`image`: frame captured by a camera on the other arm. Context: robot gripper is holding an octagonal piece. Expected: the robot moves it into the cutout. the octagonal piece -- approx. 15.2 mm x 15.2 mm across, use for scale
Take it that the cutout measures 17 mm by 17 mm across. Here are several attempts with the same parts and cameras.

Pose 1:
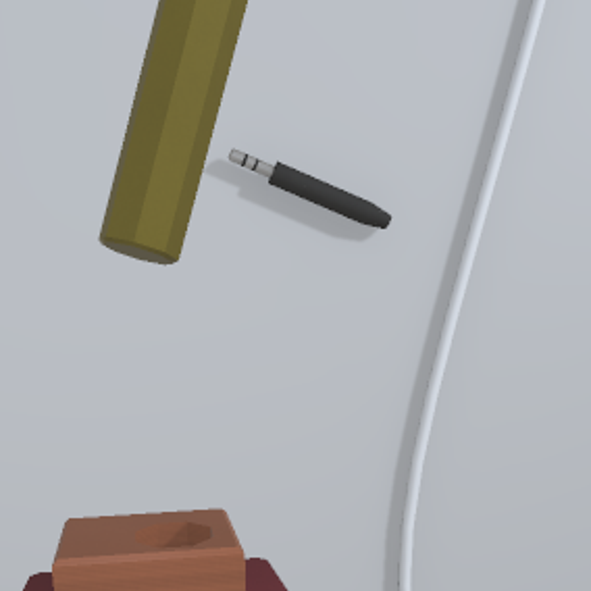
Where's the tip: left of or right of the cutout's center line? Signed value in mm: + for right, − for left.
-4.0

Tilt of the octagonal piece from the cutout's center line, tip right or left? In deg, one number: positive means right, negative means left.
-19

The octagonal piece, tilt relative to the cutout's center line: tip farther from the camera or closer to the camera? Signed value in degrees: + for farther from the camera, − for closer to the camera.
-6
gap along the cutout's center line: 59.6 mm

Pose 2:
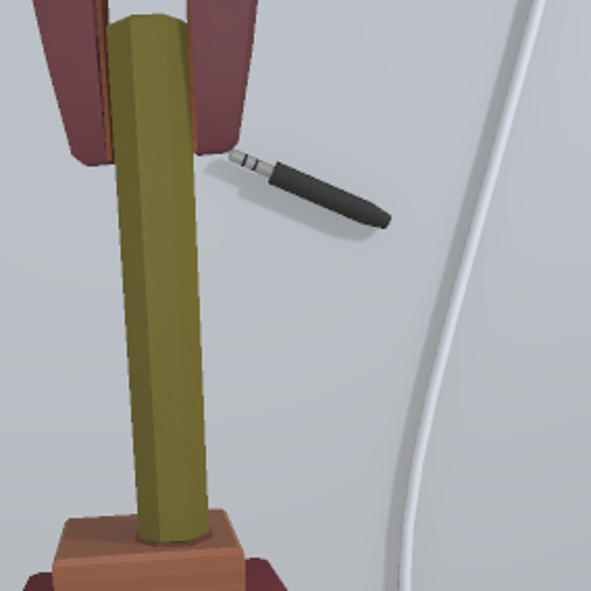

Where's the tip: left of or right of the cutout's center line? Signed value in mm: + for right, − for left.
0.0

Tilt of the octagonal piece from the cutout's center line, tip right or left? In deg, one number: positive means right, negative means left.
0

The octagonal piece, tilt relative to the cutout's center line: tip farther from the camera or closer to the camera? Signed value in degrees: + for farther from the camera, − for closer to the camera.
0
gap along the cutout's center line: 0.2 mm

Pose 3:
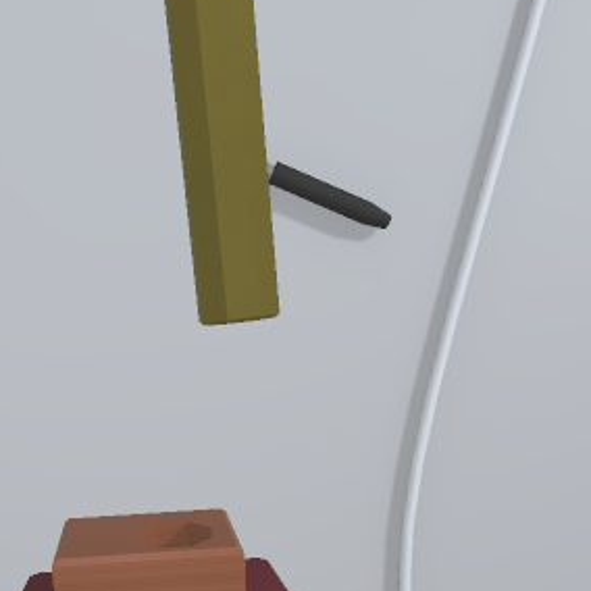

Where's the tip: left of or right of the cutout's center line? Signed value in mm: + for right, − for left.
15.6

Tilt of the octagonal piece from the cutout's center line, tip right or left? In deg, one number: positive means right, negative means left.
4

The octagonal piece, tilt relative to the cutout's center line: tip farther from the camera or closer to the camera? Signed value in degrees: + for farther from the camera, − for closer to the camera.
0
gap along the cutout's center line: 45.5 mm

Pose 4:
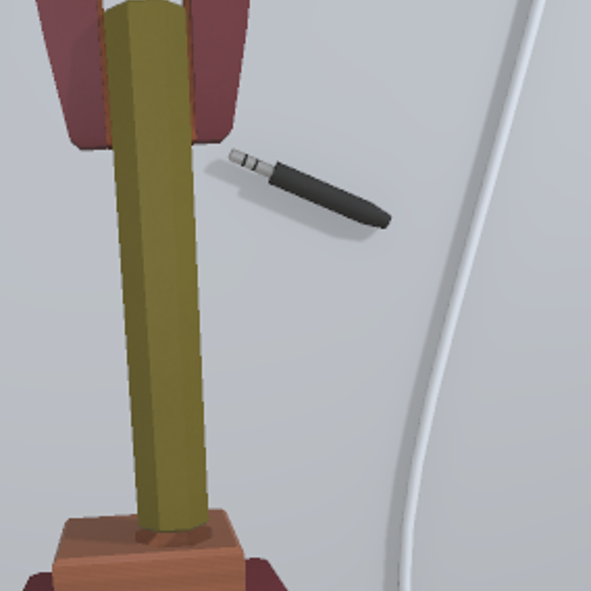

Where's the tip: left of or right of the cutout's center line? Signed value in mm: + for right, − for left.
0.0

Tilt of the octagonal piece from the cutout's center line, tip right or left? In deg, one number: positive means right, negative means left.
0

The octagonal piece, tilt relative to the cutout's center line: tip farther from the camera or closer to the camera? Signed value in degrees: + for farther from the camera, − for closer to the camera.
0
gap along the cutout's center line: 2.7 mm

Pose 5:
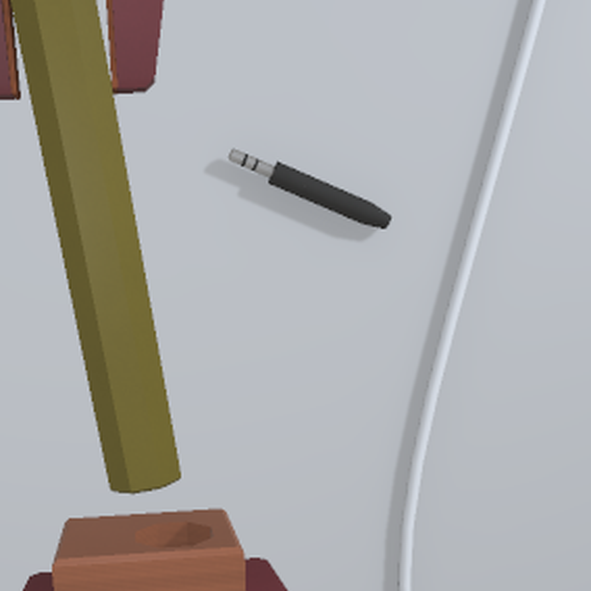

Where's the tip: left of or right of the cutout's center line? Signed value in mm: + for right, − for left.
-5.3

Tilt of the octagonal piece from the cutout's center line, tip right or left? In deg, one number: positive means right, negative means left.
7

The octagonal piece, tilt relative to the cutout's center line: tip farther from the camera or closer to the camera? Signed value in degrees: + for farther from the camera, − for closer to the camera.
1
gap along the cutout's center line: 12.6 mm

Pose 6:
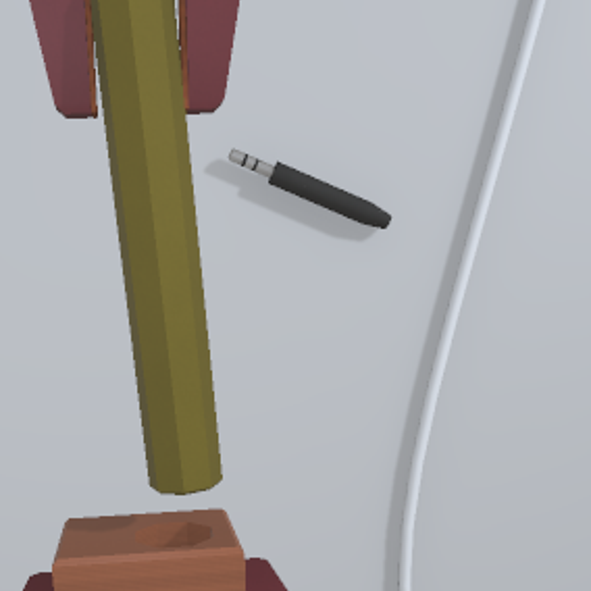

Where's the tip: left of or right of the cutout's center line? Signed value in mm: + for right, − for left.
3.4

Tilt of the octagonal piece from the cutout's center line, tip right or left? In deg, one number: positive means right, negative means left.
3

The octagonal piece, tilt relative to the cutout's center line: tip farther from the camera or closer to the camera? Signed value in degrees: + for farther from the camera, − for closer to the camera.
0
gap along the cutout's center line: 9.6 mm
